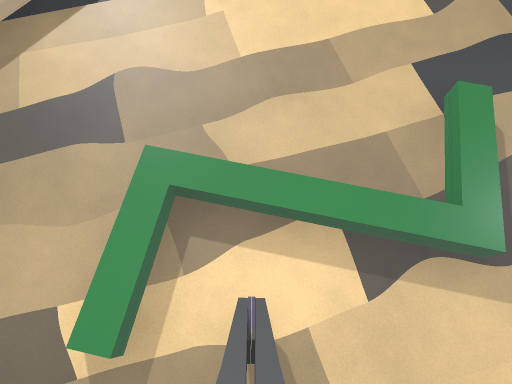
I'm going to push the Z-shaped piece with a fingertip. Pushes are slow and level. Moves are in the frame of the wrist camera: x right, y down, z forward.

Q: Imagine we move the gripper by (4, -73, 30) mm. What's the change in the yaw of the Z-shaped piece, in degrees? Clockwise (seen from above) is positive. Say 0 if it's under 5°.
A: 20

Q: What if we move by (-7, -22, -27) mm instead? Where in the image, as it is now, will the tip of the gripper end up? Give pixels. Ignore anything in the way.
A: (228, 268)
